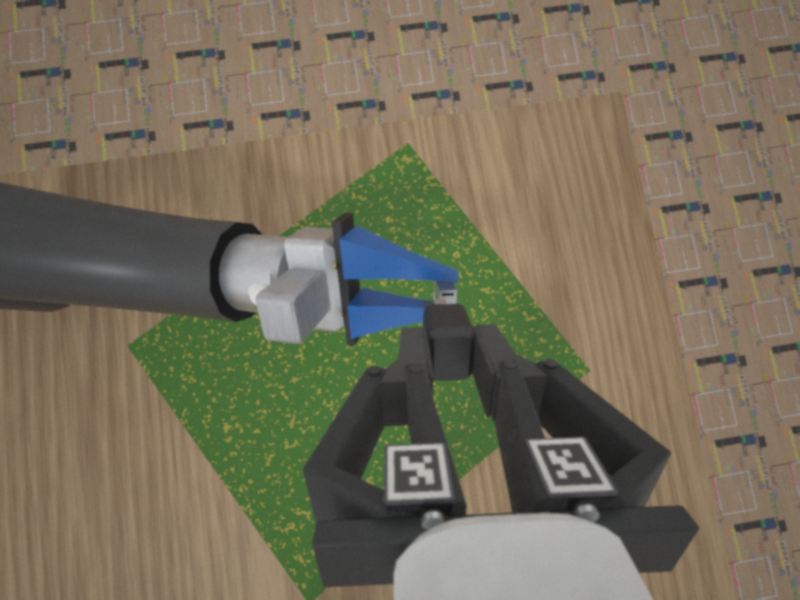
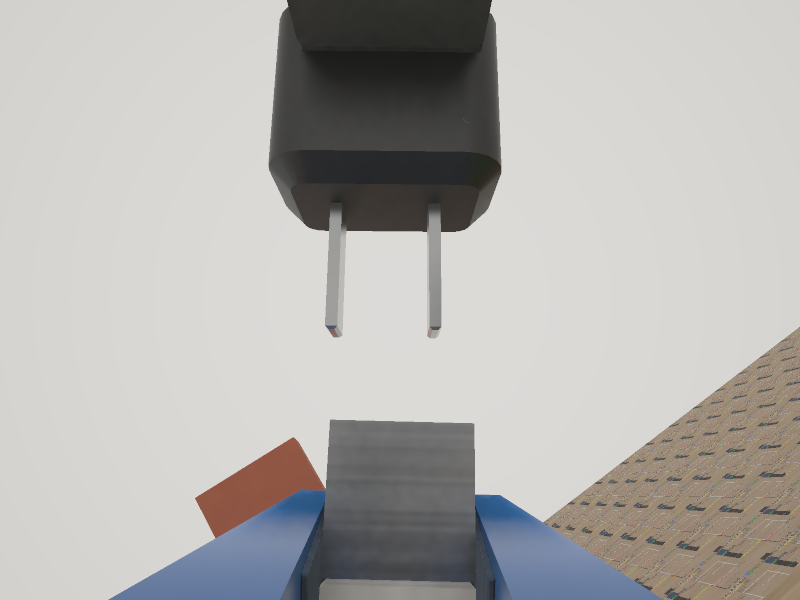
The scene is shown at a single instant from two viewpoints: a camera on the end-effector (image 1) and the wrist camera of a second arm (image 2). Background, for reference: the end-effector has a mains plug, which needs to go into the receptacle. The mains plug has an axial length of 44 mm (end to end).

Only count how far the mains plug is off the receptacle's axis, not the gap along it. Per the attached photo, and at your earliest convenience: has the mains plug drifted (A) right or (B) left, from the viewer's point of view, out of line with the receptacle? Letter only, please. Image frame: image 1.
B
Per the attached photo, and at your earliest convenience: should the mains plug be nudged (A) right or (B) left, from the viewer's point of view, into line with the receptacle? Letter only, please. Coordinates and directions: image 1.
A
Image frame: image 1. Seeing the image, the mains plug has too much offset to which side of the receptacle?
The left
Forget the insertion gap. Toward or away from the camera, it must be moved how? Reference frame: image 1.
Away from the camera
